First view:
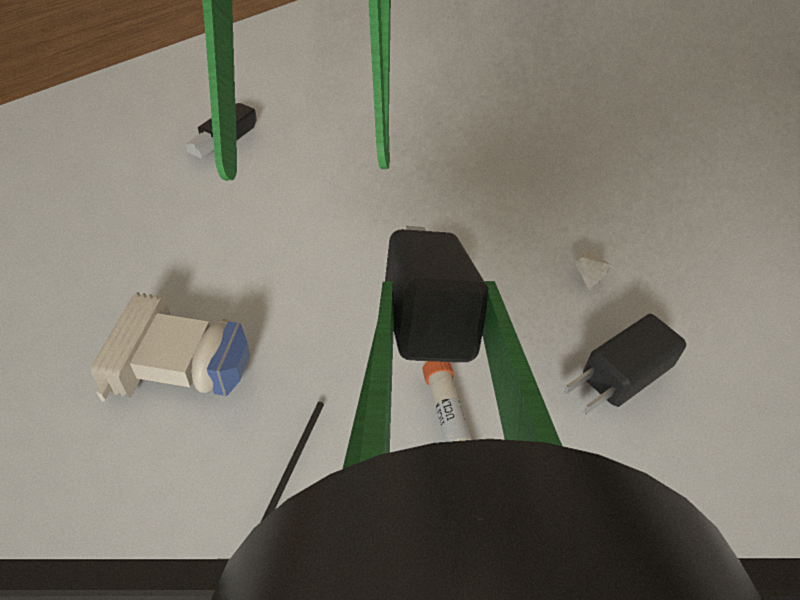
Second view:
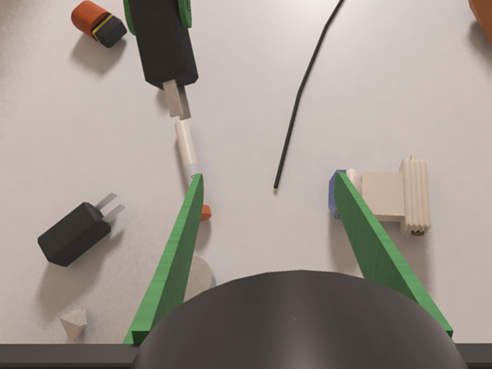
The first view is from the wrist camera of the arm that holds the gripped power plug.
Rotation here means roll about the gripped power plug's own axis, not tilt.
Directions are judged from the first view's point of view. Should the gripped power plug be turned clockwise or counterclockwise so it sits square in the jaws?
Counterclockwise

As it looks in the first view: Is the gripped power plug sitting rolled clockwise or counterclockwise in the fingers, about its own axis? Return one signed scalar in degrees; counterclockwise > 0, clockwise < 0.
-7
